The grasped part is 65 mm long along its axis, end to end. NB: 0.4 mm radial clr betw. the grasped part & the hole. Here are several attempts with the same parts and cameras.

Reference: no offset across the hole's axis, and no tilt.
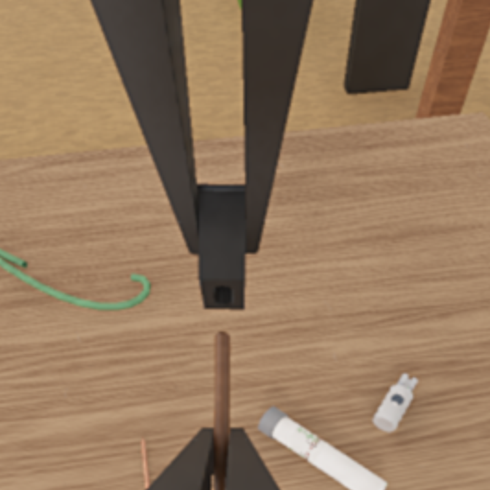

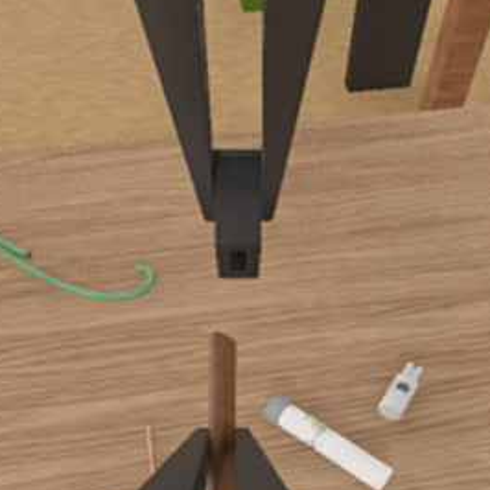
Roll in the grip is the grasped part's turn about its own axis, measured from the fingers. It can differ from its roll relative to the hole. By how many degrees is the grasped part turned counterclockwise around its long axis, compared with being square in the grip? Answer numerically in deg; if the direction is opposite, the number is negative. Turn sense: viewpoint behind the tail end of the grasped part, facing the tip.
23.2
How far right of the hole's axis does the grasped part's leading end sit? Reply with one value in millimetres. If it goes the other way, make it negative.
-3.9
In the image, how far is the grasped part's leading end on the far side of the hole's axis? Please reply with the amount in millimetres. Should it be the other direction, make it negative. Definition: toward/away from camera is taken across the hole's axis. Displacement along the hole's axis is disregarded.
-1.1
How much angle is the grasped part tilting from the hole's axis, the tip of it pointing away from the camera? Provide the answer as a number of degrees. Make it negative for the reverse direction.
-5.9

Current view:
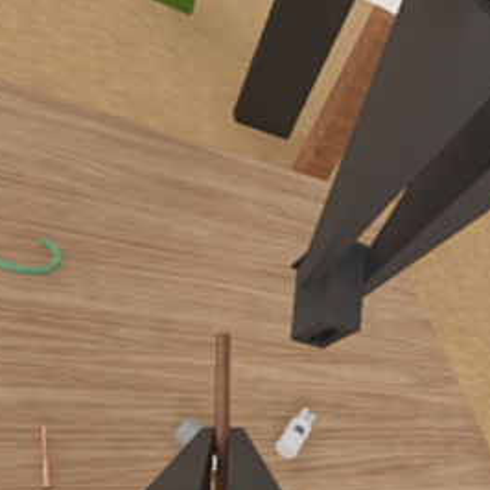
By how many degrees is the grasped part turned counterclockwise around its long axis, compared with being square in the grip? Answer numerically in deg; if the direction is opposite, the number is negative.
-2.2
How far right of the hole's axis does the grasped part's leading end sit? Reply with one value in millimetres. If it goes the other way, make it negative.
-28.0
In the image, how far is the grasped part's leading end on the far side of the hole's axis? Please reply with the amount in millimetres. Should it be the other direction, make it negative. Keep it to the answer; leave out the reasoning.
-11.0
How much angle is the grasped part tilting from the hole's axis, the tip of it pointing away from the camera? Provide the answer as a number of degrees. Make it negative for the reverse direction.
-1.9

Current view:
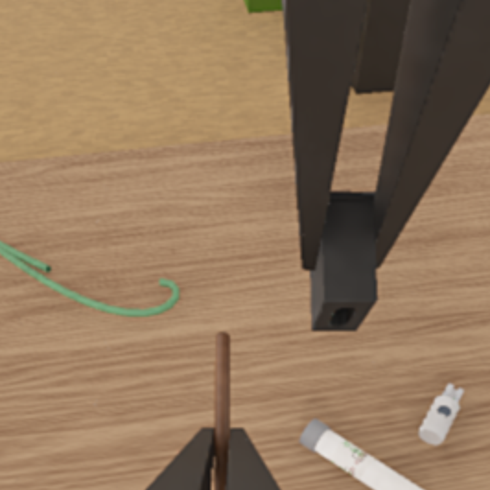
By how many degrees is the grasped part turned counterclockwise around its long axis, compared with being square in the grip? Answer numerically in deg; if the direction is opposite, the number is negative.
-2.1
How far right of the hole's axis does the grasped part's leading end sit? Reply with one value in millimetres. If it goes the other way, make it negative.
-30.2
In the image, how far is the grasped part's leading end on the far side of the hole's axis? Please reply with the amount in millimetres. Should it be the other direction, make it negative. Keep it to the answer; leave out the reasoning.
11.3
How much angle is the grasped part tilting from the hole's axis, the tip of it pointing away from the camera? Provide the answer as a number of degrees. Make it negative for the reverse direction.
0.0

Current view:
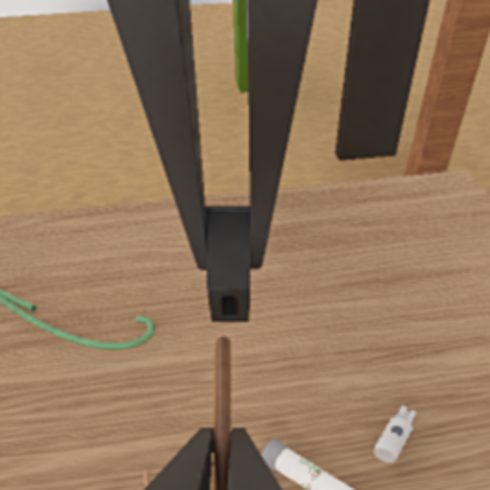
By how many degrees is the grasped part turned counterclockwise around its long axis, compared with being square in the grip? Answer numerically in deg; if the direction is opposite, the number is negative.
-7.0
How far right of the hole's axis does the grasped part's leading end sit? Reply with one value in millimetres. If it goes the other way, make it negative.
-2.0
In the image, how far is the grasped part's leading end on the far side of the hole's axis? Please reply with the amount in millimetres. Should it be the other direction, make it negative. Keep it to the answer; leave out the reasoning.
-0.1
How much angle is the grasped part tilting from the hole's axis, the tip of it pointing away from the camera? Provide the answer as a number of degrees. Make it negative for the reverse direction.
8.2

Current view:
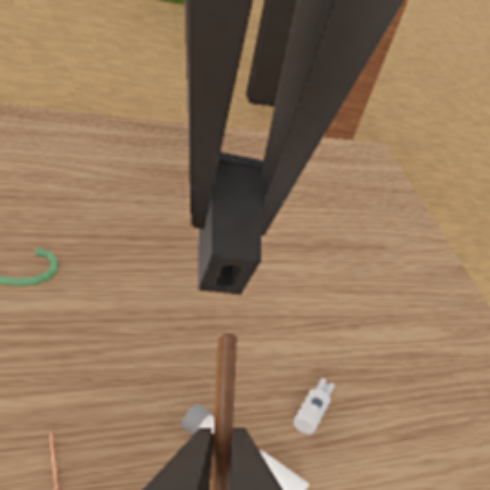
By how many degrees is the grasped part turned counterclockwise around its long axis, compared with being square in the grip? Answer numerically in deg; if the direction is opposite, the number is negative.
-11.1
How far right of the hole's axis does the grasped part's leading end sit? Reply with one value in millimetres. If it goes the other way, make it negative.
-0.1
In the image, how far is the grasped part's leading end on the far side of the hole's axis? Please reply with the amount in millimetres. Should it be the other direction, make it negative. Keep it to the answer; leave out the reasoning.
5.2
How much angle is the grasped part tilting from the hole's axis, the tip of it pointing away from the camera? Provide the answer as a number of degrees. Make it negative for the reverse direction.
-12.2

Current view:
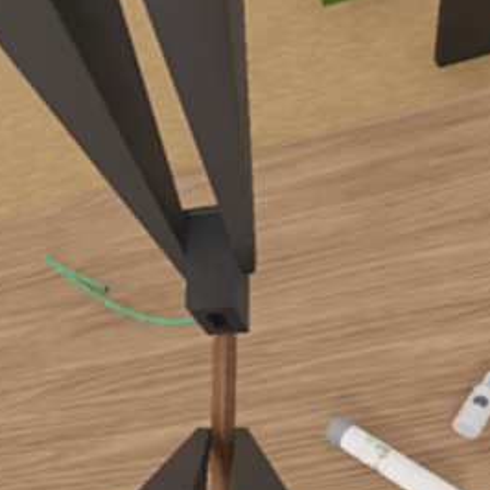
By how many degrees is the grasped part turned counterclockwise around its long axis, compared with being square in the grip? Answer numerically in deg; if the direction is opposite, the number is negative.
-20.8
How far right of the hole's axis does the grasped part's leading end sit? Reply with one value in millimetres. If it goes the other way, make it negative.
1.3
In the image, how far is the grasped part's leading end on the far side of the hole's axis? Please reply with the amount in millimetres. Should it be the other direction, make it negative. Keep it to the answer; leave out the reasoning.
-1.2
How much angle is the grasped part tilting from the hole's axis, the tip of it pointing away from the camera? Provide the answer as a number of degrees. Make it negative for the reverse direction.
-14.1

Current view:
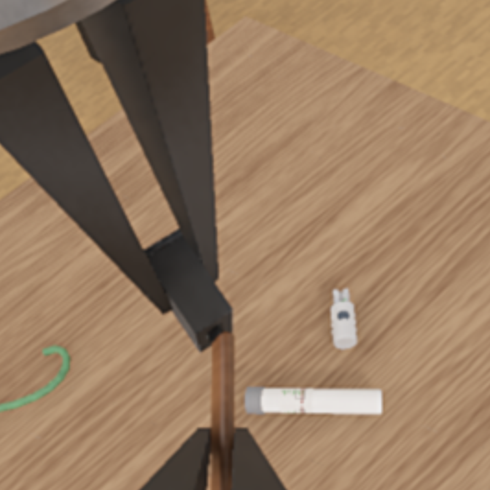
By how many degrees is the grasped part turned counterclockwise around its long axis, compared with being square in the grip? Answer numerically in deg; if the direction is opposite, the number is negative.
-19.4
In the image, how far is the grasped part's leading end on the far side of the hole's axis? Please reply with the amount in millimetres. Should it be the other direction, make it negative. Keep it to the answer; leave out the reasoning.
-5.3
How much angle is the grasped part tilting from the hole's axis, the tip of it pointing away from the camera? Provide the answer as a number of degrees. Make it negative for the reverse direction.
8.9
